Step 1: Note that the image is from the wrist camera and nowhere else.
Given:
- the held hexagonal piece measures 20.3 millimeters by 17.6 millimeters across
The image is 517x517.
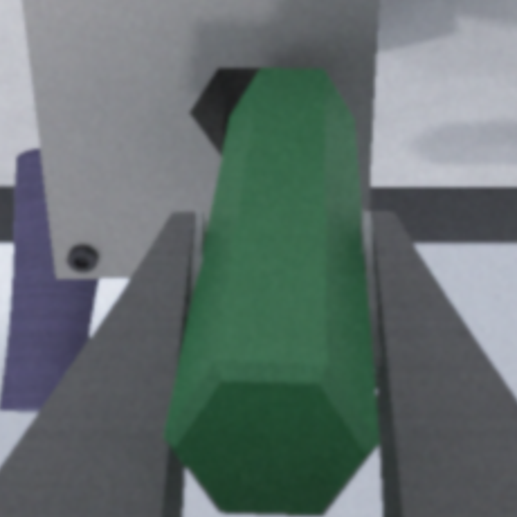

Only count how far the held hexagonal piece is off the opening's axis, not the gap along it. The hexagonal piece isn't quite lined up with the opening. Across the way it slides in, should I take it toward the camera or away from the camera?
away

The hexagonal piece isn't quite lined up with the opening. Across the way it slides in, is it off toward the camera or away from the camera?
toward

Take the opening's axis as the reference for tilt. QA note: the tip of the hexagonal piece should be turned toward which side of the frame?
Left

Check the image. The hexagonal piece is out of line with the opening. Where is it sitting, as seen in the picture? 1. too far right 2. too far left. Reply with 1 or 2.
1

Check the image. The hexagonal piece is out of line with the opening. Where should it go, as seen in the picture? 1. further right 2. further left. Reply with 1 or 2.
2

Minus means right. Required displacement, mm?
7.1 mm

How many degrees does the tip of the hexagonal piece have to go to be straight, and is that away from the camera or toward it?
7.2°, toward the camera

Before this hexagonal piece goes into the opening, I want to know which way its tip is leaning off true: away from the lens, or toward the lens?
Away from the lens
